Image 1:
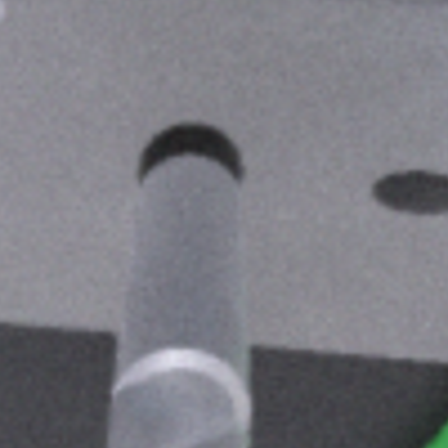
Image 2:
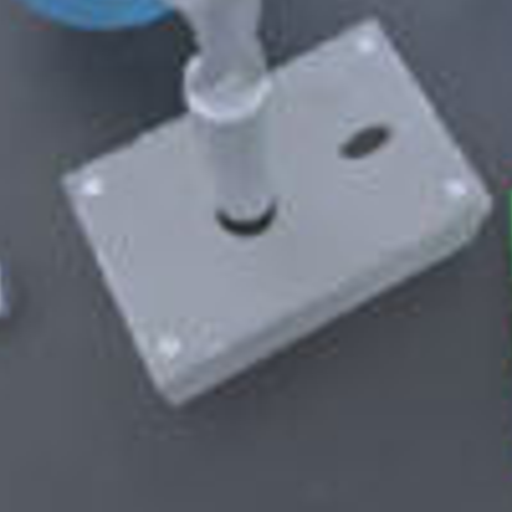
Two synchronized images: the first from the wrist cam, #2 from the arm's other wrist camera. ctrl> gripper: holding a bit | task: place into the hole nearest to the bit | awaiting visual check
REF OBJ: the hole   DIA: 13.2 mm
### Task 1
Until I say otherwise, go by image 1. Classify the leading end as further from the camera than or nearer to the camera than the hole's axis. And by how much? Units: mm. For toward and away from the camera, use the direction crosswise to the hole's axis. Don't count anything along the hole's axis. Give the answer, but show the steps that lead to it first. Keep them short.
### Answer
Image 1: leading end at (189, 203), hole at (190, 174)
Image 2: leading end at (243, 190), hole at (246, 205)
Let g be the gap along the axis, d the offset away from image 1's camera, and s the offset to the right in image 1
s ≈ 0.0 mm
In image 1 it looks 3.4 mm out along the axis: 0.31 g + 0.95 d = 3.4
In image 2 it looks 3.0 mm out along the axis: 0.27 g - 0.89 d + 0.37 s = 3.0
Solving: g = 11.0 mm, d = 0.0 mm
So: 0.0 mm
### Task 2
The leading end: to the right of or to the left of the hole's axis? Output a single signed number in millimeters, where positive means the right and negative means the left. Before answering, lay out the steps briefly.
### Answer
Leading end at (189, 203), hole at (190, 174)
Gap along the axis ≈ 11.3 mm
Pushed straight in, it lands at (190, 173)
Its miss has a component of 0.1 px to the left
Scale that way ≈ 8.07 px/mm
Offset = 0.1 / 8.07 = 0.0 mm
So: 0.0
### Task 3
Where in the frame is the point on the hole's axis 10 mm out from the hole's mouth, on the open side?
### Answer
(189, 200)
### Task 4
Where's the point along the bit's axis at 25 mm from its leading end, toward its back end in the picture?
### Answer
(185, 279)
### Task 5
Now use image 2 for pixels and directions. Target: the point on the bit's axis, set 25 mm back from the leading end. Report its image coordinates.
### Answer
(237, 150)
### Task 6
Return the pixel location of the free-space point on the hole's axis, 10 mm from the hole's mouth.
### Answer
(243, 192)
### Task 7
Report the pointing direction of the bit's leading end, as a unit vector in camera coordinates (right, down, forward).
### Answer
[0.07, 0.46, 0.88]
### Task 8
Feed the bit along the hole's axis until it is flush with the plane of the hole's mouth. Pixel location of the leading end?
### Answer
(245, 205)
